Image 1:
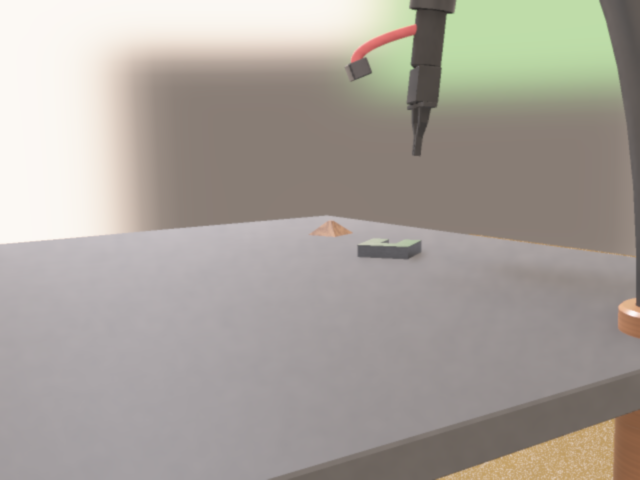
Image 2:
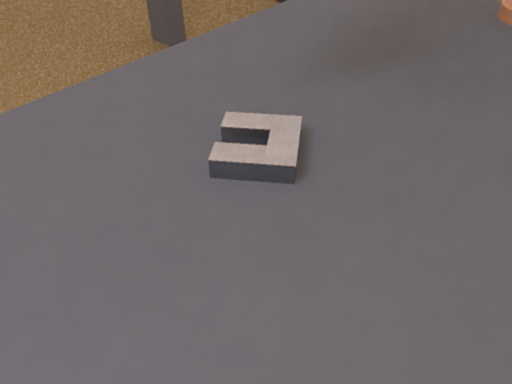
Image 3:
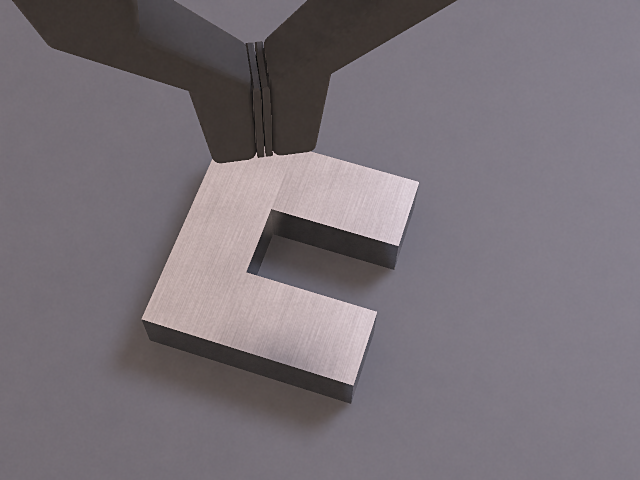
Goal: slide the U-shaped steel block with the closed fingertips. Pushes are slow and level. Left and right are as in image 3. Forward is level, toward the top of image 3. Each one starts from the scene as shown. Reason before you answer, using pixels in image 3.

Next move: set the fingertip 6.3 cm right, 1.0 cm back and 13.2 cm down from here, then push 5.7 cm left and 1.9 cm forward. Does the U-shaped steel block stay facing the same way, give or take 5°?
Center of mass: (276, 257)
Path: (488, 403) to (300, 345)
Looking along the push, its line passes 2.6 cm left of the center of mass.
Pushing on the left turns it clockwise.
Answer: No

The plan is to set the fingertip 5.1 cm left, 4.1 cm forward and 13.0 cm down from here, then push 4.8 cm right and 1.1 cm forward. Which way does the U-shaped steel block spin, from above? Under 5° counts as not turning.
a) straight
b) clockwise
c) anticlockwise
Center of mass: (276, 257)
Path: (126, 249) to (273, 221)
Looking along the push, its line passes 1.3 cm left of the center of mass.
Pushing on the left turns it clockwise.
Answer: b

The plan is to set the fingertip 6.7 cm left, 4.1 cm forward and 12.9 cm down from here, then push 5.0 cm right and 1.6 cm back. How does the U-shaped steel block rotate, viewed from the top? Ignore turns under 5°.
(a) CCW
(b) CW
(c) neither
Center of mass: (276, 257)
Path: (75, 250) to (229, 297)
Looking along the push, its line passes 1.8 cm right of the center of mass.
Pushing on the right turns it counterclockwise.
Answer: a

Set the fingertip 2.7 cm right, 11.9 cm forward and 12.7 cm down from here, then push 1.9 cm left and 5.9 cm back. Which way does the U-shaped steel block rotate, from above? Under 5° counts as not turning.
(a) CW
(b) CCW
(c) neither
Center of mass: (276, 257)
Path: (361, 54) to (307, 195)
Looking along the push, its line passes 0.3 cm left of the center of mass.
That leaves almost no lever to turn it.
Answer: c

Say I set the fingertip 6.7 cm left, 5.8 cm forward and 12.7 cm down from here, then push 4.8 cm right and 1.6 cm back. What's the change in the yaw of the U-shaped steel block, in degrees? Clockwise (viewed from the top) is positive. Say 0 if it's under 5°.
Center of mass: (276, 257)
Path: (80, 199) to (223, 242)
Looking along the push, its line passes 0.1 cm right of the center of mass.
That leaves almost no lever to turn it.
Answer: 0
